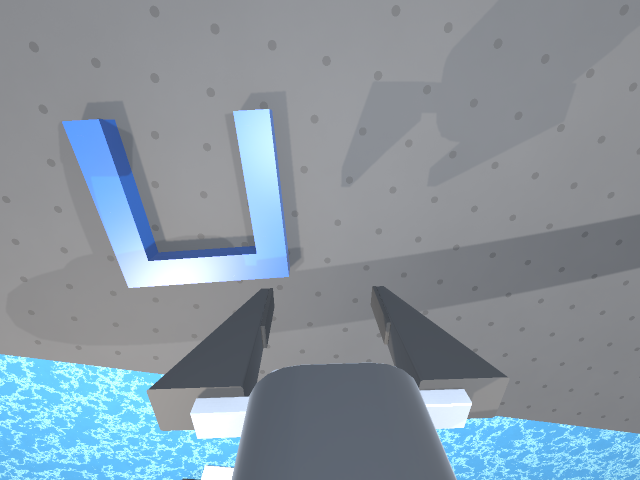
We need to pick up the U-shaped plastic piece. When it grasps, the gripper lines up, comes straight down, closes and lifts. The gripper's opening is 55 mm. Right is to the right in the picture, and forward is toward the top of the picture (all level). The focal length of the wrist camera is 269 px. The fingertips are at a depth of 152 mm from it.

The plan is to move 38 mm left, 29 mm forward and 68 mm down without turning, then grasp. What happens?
It's held firmly, and lifts cleanly.

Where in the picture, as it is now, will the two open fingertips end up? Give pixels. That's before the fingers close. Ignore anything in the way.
(229, 211) and (304, 211)

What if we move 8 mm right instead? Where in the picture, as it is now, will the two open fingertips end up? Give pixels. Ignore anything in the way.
(287, 297) and (384, 294)
